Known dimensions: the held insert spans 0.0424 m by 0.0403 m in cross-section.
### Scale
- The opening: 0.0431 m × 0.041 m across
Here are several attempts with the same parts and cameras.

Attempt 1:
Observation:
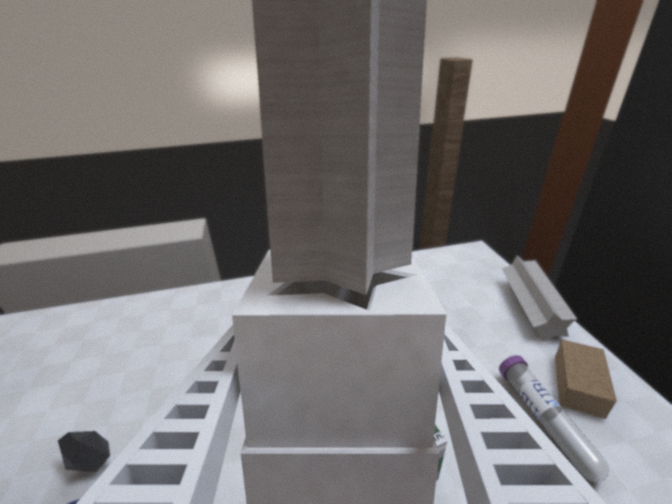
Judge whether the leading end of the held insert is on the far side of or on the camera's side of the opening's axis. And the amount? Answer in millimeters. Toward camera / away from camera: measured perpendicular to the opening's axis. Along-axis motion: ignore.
0 mm

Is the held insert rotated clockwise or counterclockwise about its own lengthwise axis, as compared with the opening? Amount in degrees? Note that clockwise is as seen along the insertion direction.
0°

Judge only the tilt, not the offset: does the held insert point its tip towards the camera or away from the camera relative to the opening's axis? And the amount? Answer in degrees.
0°

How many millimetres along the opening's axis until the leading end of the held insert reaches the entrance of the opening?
3 mm

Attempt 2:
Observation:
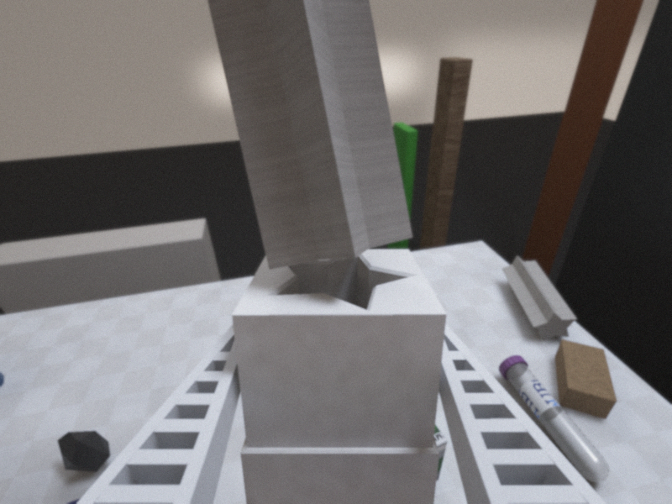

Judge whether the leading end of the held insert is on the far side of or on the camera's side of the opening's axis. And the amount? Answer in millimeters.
0 mm

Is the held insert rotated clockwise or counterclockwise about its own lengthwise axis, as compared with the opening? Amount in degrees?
Clockwise, 6°

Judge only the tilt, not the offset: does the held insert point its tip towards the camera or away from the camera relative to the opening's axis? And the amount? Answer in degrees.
Towards, 13°

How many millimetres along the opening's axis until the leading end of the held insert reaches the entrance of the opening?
8 mm

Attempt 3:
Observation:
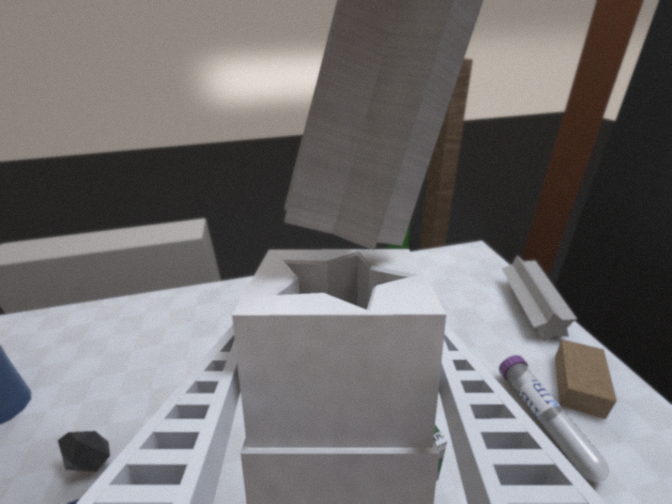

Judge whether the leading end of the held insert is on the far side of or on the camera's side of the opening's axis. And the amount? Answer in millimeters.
Far side, 9 mm

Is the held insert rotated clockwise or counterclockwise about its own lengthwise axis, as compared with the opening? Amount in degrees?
Counterclockwise, 8°

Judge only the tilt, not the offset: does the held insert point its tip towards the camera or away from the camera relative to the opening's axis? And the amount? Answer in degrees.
Towards, 6°

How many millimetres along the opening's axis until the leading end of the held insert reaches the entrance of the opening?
12 mm

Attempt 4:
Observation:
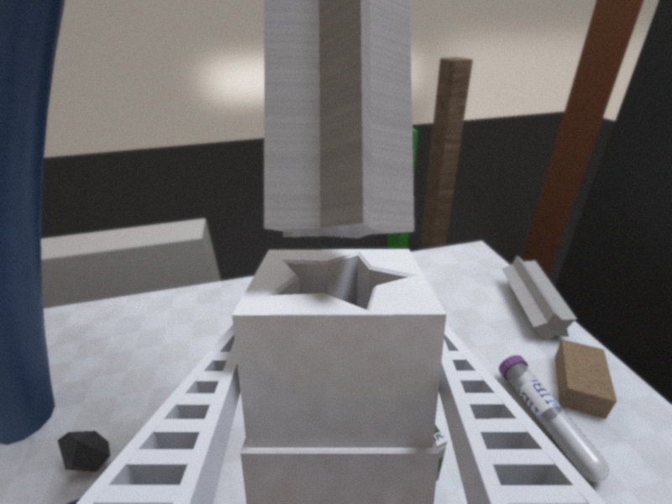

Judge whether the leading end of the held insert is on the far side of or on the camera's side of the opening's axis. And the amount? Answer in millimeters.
Camera's side, 3 mm

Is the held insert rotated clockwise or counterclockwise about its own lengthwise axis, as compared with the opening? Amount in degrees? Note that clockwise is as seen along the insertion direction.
Clockwise, 2°

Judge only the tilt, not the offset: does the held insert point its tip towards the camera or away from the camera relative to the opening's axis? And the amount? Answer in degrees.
Towards, 21°

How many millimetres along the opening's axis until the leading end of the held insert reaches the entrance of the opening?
15 mm

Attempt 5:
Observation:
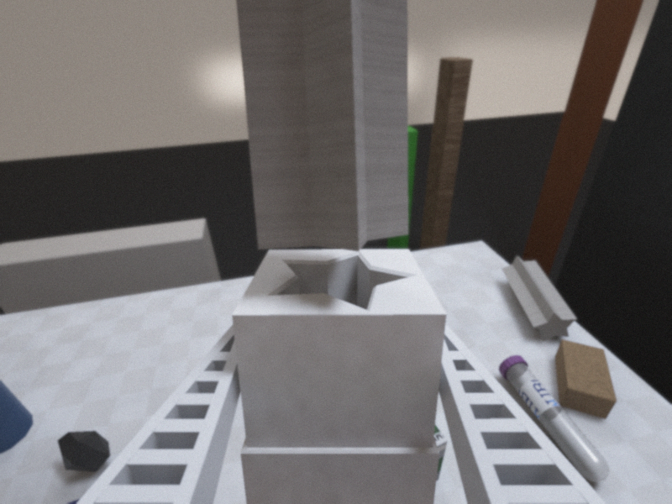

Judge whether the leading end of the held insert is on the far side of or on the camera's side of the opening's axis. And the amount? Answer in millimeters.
Camera's side, 4 mm

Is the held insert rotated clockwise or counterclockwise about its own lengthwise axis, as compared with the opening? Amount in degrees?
0°

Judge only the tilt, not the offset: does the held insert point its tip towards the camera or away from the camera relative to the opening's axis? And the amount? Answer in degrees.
Towards, 7°

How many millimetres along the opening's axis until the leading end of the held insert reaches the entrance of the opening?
13 mm

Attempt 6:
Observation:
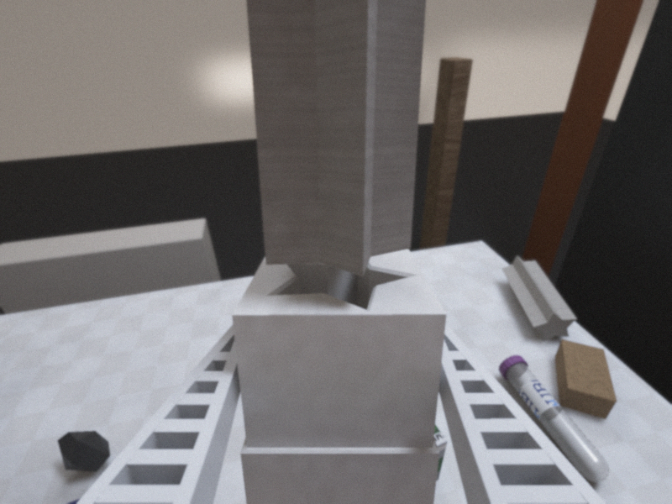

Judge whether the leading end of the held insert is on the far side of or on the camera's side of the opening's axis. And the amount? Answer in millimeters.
Camera's side, 2 mm

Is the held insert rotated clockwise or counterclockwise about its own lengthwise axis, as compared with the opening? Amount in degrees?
0°

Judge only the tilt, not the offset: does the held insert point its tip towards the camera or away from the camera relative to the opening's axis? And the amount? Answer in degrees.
0°

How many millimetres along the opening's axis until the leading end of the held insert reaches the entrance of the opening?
9 mm

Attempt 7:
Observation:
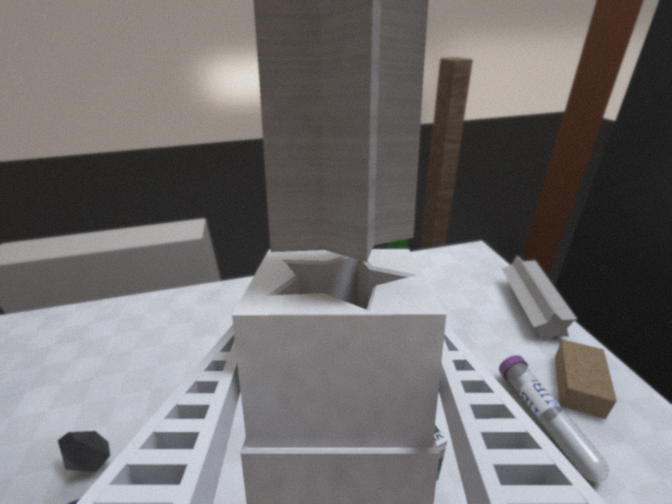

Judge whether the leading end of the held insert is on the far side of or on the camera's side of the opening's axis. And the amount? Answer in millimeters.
0 mm

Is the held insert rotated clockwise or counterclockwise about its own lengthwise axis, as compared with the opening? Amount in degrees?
0°

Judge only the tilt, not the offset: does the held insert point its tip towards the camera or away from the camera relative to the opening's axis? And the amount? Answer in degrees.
0°

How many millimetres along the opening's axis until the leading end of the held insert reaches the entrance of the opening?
12 mm

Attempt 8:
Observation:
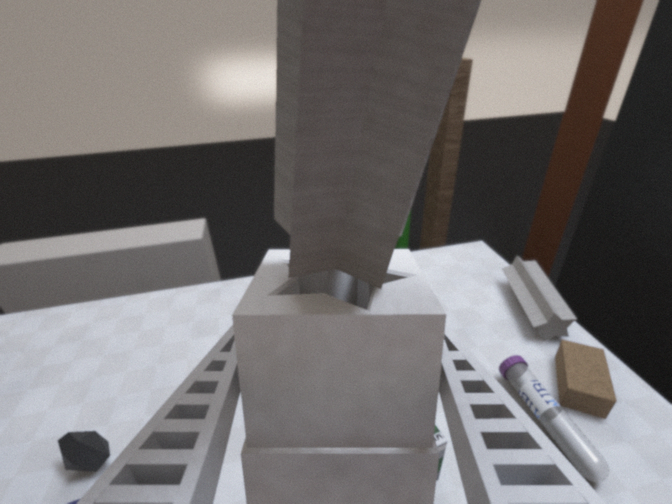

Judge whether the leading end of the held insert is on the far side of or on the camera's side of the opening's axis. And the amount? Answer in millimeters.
Far side, 5 mm

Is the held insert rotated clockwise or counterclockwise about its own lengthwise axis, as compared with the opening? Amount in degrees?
Counterclockwise, 17°

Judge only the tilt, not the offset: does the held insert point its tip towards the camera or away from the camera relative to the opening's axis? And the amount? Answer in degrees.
Away, 25°

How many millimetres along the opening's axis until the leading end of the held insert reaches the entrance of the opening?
10 mm
